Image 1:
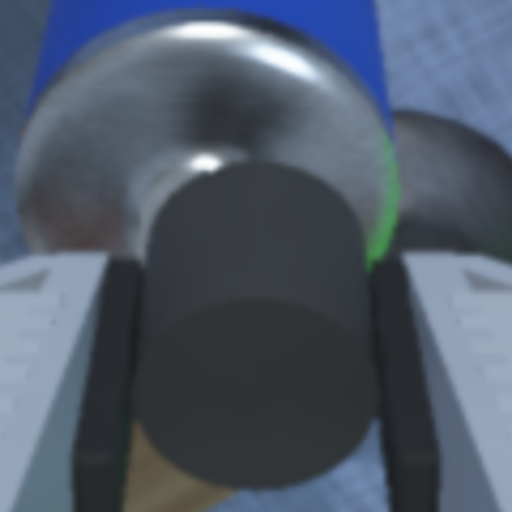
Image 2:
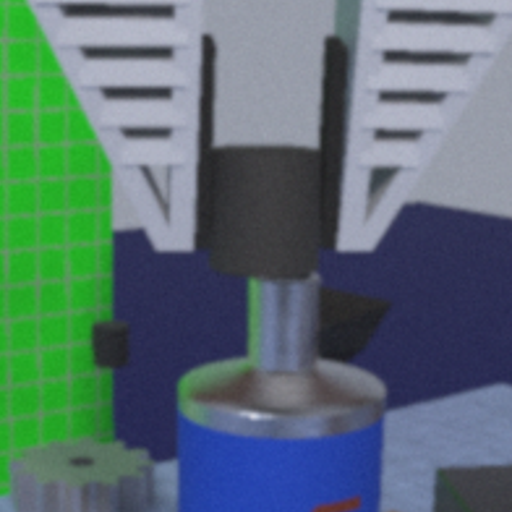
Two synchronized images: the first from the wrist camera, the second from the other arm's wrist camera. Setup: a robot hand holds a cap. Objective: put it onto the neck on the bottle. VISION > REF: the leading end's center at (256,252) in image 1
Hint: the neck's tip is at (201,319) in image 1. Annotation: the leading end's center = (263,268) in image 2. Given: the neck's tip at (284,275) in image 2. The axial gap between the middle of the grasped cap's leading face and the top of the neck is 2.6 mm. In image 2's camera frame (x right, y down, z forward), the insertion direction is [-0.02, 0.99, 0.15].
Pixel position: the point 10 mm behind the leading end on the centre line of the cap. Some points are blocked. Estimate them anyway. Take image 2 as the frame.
(265,198)
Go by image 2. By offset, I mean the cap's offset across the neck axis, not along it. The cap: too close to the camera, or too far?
Too close
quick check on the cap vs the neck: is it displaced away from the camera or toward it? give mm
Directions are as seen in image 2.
toward the camera, 8.1 mm
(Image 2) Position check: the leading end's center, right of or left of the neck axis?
Left
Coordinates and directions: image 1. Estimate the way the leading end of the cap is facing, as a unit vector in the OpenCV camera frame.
[0.00, -0.41, 0.91]
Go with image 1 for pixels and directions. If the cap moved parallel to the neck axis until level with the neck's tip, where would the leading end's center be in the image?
(256,232)
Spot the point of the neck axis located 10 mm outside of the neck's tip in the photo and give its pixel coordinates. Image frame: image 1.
(197,402)
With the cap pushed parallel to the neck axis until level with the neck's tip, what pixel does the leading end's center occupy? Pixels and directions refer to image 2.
(263,285)
